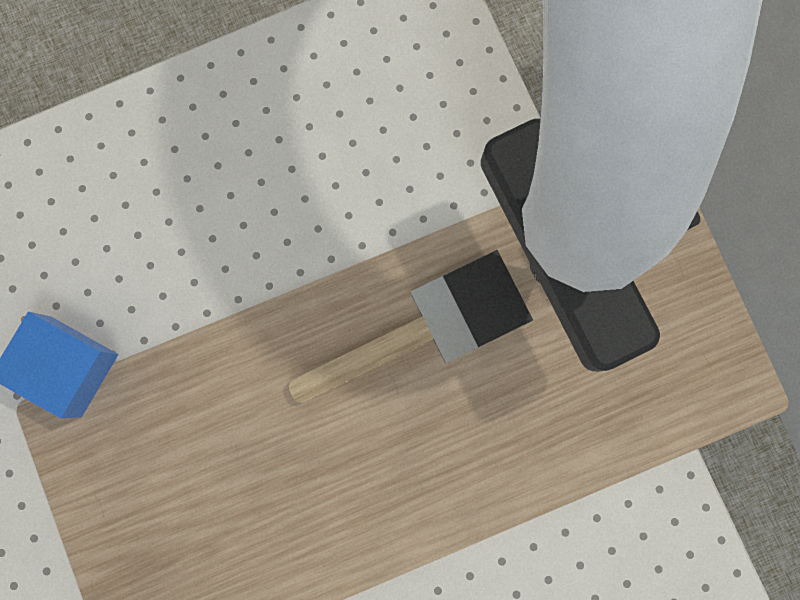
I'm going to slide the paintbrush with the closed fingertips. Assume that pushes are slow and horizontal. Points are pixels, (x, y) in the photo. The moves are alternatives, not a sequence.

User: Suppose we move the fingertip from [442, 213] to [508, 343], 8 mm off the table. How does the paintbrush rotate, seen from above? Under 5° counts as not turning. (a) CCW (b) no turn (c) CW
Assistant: c

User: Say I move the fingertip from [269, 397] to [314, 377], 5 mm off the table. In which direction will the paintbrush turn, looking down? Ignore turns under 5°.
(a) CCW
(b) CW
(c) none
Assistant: c

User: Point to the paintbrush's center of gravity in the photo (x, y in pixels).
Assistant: [431, 326]

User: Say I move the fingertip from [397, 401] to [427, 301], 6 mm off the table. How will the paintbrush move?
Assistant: It slides, and turns clockwise by about 20° (seen from above).

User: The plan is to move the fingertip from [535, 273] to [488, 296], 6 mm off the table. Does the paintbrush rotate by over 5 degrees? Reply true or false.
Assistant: false

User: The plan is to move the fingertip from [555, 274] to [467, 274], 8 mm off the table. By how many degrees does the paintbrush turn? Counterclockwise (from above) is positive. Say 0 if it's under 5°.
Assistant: 10

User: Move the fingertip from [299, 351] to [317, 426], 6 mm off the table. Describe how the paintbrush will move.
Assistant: It slides, and turns counterclockwise by about 20° (seen from above).

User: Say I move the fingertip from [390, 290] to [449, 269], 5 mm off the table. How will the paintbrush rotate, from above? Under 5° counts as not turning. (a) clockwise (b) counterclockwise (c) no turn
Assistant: c

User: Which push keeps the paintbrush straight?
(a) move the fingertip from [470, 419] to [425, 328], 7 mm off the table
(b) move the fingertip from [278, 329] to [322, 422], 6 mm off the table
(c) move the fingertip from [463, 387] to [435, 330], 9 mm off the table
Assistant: (c)

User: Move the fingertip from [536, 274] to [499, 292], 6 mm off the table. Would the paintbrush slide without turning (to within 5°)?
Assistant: Yes
